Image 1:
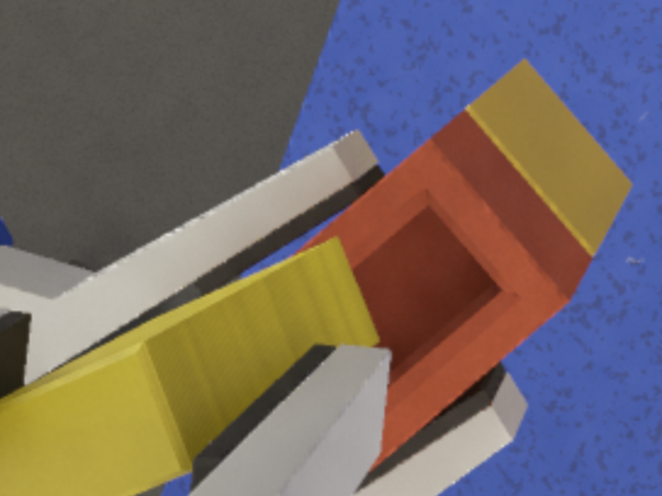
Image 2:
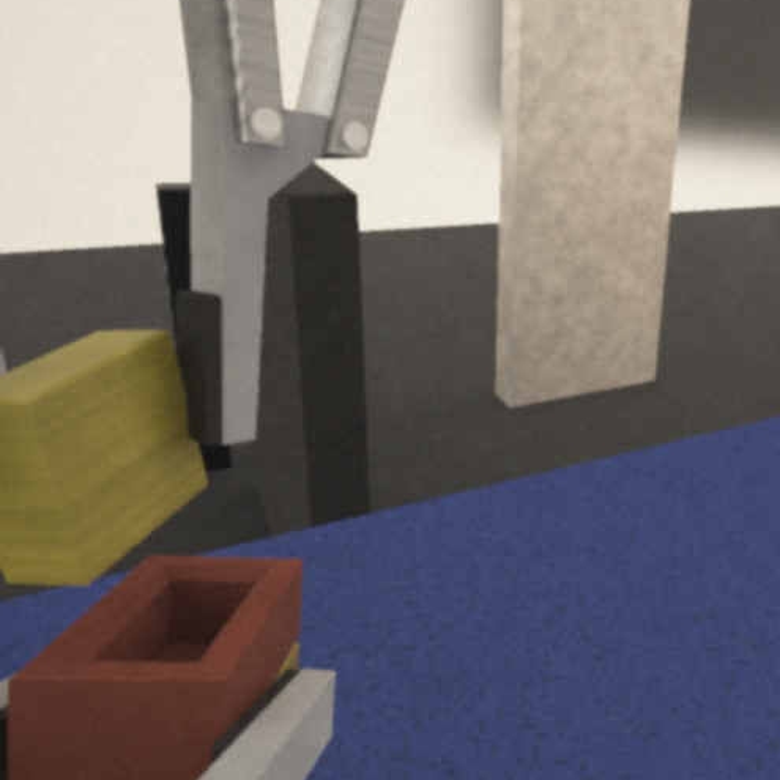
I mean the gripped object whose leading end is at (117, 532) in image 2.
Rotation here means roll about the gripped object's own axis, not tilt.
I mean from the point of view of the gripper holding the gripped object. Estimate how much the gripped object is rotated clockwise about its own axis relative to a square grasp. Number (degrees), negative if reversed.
-32

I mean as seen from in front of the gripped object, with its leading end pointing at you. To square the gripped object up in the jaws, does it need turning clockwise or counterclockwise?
Counterclockwise

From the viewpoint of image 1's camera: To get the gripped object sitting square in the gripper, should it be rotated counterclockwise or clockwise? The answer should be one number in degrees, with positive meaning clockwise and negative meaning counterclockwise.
32
